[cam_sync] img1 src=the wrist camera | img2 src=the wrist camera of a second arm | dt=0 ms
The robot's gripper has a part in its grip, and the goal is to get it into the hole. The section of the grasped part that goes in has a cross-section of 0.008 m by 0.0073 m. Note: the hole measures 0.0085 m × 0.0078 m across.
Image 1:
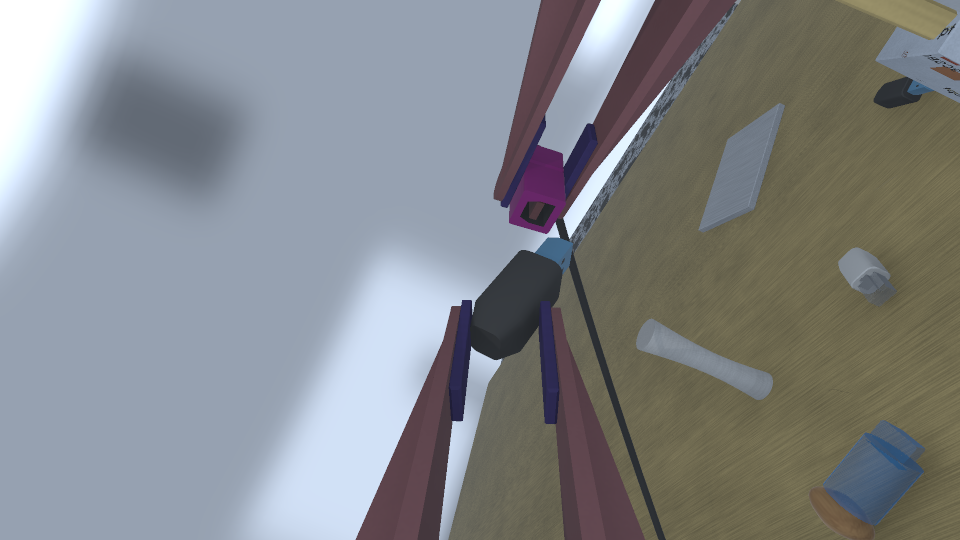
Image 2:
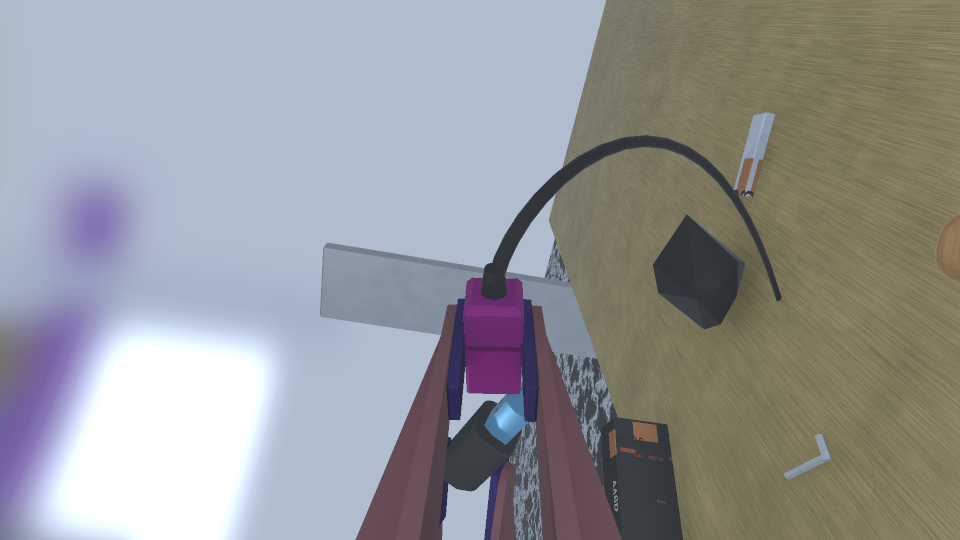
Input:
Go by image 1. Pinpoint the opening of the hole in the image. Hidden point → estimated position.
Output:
[536, 213]

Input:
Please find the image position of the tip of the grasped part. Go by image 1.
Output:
[559, 249]

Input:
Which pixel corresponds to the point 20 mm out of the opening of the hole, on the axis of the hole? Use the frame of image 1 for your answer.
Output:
[536, 265]

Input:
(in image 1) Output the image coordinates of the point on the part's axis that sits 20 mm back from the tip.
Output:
[523, 294]

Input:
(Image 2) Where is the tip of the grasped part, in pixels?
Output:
[521, 401]

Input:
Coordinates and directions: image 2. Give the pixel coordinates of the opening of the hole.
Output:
[493, 373]

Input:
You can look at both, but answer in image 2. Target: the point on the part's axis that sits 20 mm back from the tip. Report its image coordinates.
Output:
[484, 441]

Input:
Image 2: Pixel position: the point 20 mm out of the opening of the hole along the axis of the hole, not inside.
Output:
[493, 428]

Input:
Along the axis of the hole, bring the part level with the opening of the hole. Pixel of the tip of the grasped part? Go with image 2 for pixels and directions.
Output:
[523, 370]

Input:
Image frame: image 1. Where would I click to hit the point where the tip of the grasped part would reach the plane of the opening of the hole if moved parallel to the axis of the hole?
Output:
[558, 222]

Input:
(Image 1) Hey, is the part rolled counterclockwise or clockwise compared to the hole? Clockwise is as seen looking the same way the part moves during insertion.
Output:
counterclockwise

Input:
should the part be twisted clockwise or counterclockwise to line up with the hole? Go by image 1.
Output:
clockwise

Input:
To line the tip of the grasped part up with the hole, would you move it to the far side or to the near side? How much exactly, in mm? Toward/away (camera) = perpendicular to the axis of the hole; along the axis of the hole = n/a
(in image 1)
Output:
3.8 mm to the near side

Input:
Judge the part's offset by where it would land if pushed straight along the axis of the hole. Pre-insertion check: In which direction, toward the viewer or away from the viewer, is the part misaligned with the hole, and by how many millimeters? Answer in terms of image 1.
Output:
Away from the viewer, 3.8 mm

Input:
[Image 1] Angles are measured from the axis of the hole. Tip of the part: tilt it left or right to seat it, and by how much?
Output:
Left by 27°

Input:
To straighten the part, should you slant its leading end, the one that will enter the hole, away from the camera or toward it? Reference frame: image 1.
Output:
toward

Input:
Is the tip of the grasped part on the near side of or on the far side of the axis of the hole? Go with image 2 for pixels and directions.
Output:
far side
